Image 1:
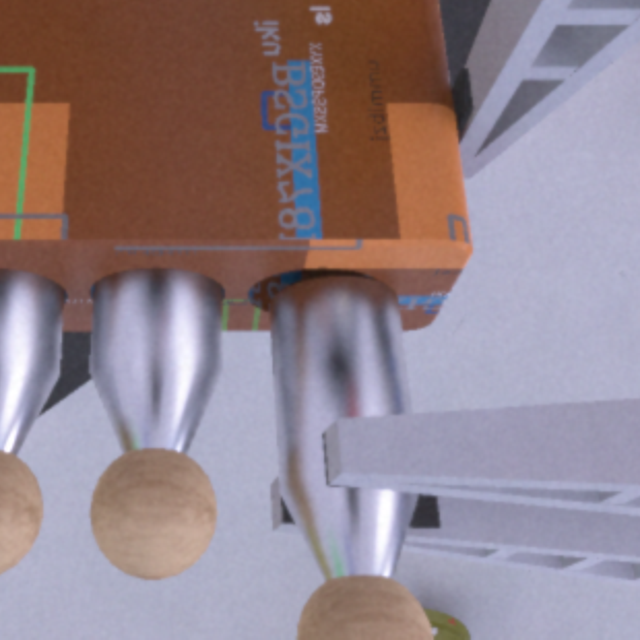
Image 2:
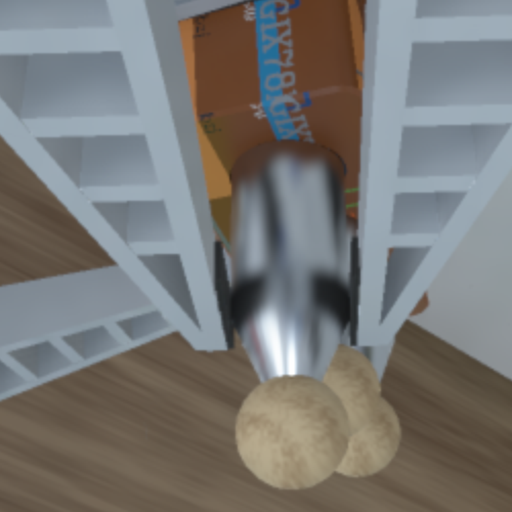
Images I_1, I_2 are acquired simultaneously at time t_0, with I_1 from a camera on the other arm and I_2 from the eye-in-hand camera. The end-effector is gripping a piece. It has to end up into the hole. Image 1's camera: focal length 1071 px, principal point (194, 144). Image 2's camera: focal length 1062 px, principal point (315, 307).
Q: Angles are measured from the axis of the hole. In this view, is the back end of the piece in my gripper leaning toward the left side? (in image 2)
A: Yes

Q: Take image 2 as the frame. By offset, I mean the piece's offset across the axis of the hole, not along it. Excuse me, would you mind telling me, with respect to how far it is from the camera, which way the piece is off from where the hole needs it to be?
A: Too near the camera

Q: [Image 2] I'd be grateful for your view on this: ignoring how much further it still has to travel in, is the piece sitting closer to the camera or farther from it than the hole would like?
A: closer

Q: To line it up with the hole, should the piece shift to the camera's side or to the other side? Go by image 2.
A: the other side
